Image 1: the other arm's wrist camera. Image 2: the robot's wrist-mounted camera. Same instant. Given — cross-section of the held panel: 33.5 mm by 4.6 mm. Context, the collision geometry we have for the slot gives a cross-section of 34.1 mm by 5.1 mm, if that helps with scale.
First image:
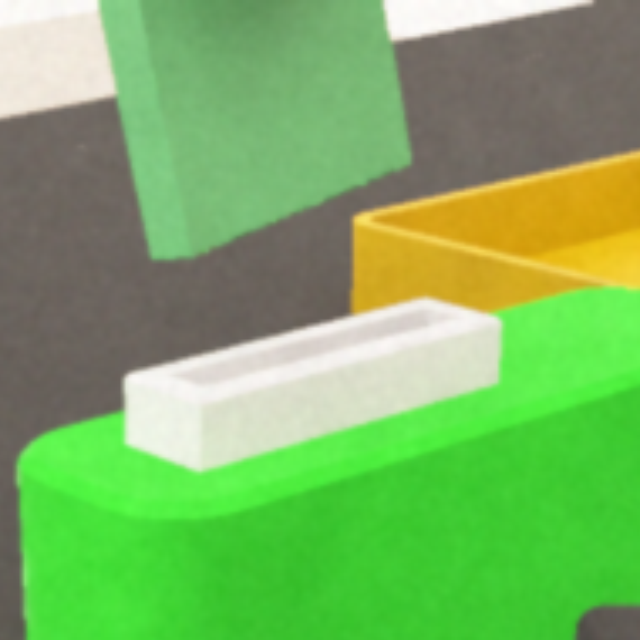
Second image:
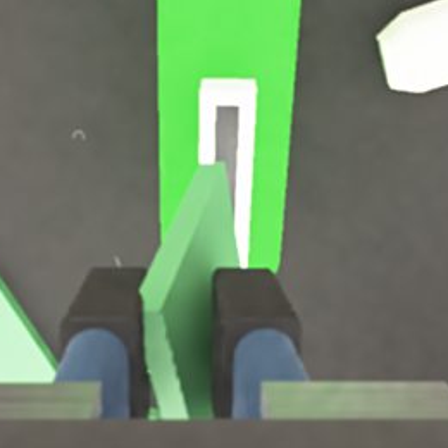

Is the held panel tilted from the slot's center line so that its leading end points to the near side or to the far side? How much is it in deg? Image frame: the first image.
4 degrees to the near side
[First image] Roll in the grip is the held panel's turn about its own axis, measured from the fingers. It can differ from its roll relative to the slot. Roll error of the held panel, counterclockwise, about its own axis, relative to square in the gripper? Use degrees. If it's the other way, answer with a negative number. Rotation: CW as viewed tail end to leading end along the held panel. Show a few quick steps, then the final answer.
Across its leading end, its midline runs from (268, 211) to (308, 208)
Square in the fingers, that would run from (271, 210) to (304, 209)
So it's rolled about 11° counterclockwise
Answer: +11
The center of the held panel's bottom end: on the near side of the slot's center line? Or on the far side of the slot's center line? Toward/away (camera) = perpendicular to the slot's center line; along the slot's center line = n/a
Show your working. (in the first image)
The first image: leading end at (288, 210), slot at (320, 345)
The second image: leading end at (226, 239), slot at (224, 185)
Let g be the gap along the axis, d the offset away from the first image's camera, and s the offset to the right in the first image
s ≈ -3.1 mm
In the first image it looks 12.0 mm out along the axis: 0.96 g + 0.28 d = 12.0
In the second image it looks 0.8 mm across the axis (right is positive): -0.74 d + 0.67 s = 0.8
Solving: g = 13.6 mm, d = -3.9 mm
Answer: Near side
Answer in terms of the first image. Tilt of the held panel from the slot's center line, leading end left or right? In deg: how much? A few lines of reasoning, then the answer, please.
Leading end at (288, 210)
10 mm back along its center line: (266, 97)
If it were straight, that would be at (289, 95)
The difference has a component of 22.5 px left
At about 11.26 px/mm, that's 22.5 / 11.26 = 2.0 mm
Its tail end leans asin(2.0 / 10) = 12° that way, so its leading end points right
Answer: 12 degrees right
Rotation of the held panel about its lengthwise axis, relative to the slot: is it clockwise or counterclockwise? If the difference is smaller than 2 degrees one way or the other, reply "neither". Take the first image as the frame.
Counterclockwise
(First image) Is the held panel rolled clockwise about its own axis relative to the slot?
No
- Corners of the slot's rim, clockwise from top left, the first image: (165, 375), (425, 307), (463, 317), (202, 387)
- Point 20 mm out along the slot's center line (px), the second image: (222, 231)
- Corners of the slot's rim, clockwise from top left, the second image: (214, 104), (241, 104), (234, 258), (210, 257)
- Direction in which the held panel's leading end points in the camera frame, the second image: [0.25, -0.65, 0.72]
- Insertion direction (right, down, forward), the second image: [0.07, -0.59, 0.80]
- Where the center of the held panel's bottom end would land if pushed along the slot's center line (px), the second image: (227, 207)
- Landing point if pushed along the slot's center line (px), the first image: (287, 356)
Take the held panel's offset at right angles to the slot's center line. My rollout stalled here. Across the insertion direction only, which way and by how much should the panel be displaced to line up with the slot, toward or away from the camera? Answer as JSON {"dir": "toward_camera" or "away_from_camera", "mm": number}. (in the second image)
{"dir": "toward_camera", "mm": 5.0}
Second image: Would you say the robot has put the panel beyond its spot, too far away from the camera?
Yes
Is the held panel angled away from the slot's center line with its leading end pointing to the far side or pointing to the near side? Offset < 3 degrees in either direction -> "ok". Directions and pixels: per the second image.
Near side
